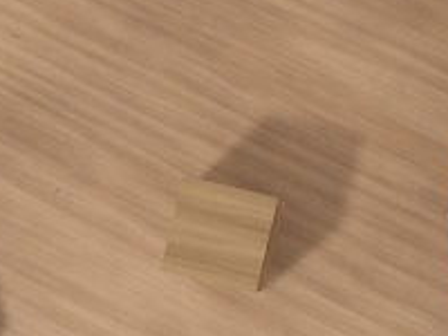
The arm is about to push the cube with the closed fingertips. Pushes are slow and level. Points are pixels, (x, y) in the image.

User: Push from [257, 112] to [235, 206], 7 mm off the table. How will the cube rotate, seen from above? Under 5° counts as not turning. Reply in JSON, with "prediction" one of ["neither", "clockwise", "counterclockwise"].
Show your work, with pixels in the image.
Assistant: In the image, it goes mostly down.
The center of mass is at [224, 234].
The push's line passes through the center of mass.
Pushing down, through the center of mass, slides it with almost no turn.
Answer: {"prediction": "neither"}
